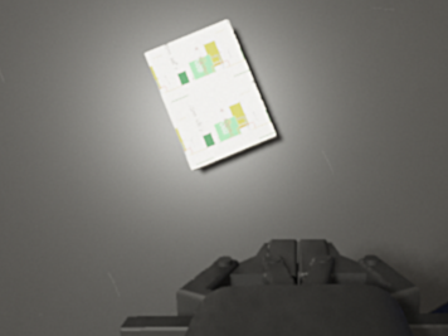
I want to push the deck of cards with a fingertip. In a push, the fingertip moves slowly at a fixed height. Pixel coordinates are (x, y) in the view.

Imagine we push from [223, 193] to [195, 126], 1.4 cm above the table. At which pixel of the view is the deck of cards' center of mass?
[212, 96]

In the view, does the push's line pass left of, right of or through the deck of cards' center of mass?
Left of it

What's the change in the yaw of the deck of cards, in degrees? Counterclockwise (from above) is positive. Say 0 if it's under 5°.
-23
